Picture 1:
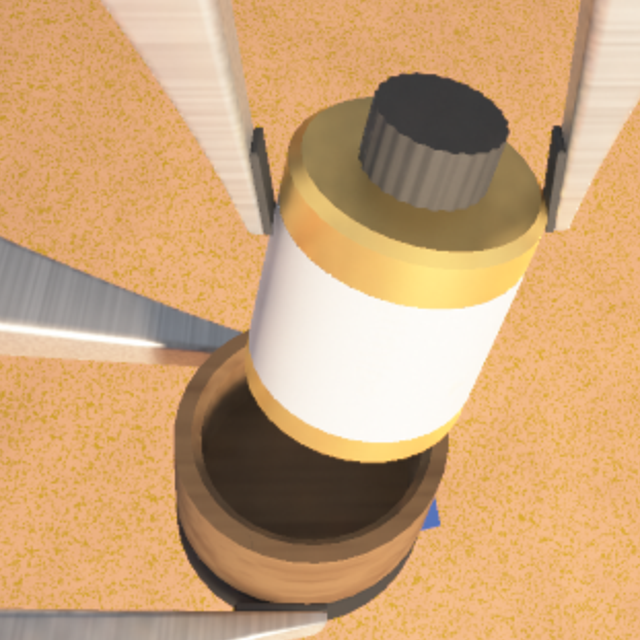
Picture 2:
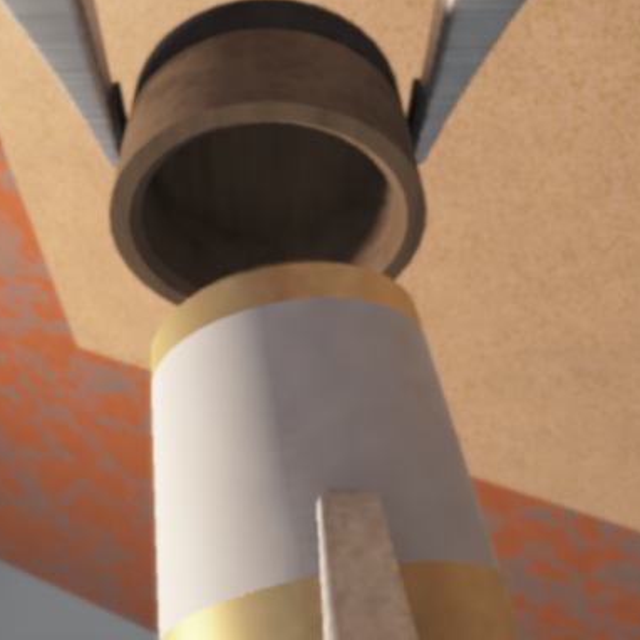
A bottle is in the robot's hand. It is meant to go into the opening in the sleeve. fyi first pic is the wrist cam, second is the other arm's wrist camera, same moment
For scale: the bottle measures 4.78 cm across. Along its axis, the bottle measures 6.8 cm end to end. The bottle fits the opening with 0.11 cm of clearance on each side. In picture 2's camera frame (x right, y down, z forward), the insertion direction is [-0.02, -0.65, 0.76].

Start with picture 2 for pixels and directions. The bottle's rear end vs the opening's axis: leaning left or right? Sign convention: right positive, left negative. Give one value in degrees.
7
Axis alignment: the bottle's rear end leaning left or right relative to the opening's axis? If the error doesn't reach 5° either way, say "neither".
Right
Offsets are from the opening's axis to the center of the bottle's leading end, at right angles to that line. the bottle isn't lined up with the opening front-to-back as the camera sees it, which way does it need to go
forward, toward the camera
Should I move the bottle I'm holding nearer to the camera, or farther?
I should move it nearer.
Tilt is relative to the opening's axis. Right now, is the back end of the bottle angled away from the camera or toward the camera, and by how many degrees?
Away from the camera, 6 degrees
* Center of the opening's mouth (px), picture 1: [315, 427]
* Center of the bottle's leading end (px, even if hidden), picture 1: [356, 372]
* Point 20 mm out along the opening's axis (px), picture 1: [324, 379]
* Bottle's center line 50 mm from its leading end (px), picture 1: [415, 194]
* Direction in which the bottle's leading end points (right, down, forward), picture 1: [-0.28, 0.75, 0.59]
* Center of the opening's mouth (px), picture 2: [268, 229]
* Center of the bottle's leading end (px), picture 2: [284, 332]
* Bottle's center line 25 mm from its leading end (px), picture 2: [308, 472]
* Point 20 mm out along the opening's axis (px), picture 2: [269, 313]
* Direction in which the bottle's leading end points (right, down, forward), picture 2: [-0.15, -0.71, 0.68]
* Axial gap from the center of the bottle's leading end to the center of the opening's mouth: 19 mm
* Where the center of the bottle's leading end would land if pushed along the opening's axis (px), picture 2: [282, 253]
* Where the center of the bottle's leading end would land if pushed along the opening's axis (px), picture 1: [346, 417]
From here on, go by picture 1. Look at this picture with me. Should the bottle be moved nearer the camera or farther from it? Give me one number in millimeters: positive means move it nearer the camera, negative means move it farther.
+4 mm
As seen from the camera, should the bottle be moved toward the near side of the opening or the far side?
near
